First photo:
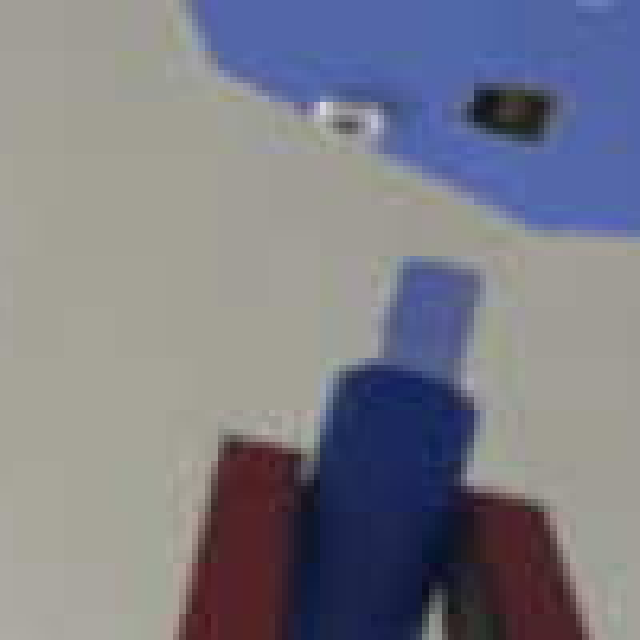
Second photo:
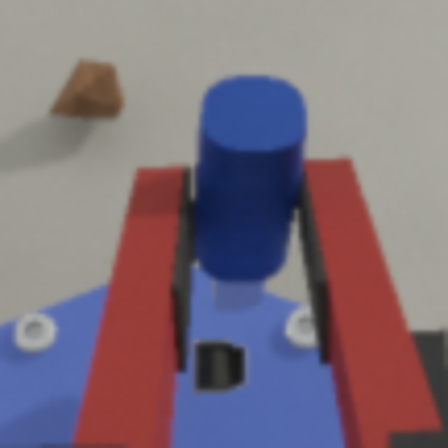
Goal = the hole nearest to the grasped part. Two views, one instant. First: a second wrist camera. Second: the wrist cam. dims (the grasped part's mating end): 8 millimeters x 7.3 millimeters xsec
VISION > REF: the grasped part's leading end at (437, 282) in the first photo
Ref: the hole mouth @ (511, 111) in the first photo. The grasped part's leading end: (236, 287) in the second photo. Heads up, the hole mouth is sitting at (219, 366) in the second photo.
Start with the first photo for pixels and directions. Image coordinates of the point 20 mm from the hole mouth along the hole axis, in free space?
(481, 298)
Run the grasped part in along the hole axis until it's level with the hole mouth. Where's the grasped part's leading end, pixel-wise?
(463, 134)
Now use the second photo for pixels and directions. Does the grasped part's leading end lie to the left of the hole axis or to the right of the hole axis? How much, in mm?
right, 3.7 mm
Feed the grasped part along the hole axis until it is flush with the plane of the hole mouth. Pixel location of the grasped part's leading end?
(239, 333)
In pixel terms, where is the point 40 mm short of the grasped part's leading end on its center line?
(251, 134)
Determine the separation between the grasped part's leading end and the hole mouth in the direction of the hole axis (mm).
16.3 mm
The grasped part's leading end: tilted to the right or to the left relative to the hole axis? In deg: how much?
left, 4°
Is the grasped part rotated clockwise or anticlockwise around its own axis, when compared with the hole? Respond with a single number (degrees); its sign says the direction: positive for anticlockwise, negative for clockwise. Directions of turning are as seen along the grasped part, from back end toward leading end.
1
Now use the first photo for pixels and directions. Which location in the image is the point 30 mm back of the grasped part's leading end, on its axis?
(357, 585)
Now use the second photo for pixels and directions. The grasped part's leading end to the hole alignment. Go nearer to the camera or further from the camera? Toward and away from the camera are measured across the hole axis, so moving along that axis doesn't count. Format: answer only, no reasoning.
nearer
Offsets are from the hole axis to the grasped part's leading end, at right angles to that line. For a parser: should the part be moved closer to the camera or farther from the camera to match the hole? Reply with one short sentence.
It should be moved closer to the camera.
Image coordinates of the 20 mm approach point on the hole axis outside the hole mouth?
(213, 311)
